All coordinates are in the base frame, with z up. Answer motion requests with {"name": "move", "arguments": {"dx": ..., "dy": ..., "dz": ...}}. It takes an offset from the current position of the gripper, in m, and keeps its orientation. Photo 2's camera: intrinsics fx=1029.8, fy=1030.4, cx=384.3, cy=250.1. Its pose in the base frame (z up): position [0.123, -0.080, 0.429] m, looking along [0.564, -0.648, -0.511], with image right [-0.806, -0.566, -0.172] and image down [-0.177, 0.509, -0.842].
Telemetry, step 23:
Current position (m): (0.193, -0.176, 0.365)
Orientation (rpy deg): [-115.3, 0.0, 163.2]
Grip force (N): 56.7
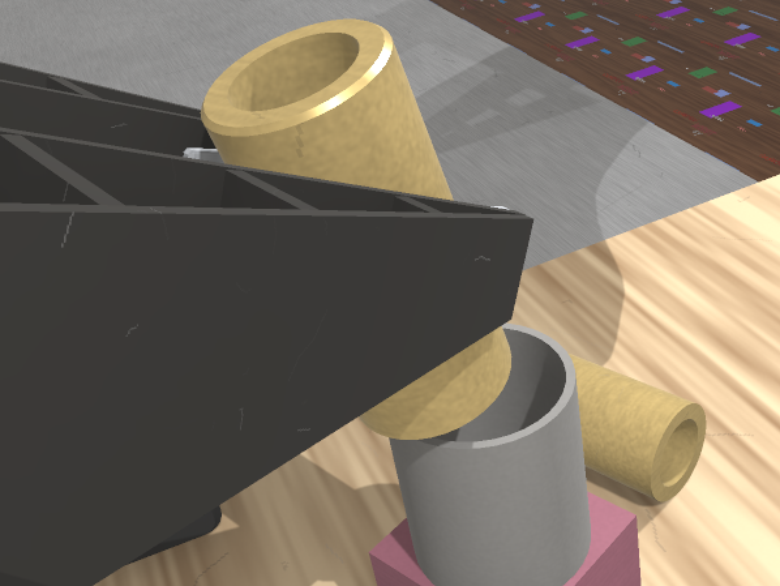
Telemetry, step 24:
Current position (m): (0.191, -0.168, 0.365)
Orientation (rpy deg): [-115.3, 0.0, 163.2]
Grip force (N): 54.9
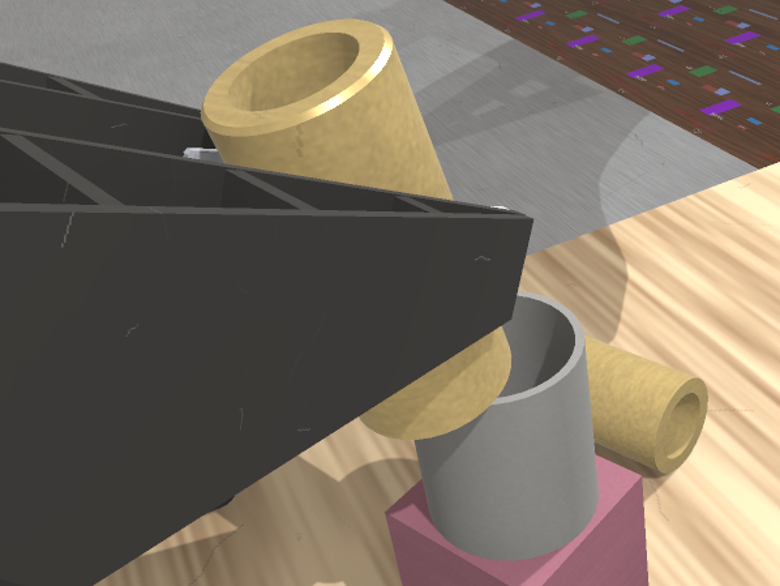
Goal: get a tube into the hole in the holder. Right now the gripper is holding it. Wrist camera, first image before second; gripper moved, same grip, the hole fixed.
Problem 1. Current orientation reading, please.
[-115.3, 0.0, 163.2]
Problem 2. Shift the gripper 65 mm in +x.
{"name": "move", "arguments": {"dx": 0.065, "dy": 0.000, "dz": 0.000}}
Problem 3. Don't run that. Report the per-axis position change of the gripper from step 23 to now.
(-0.002, 0.008, 0.000)
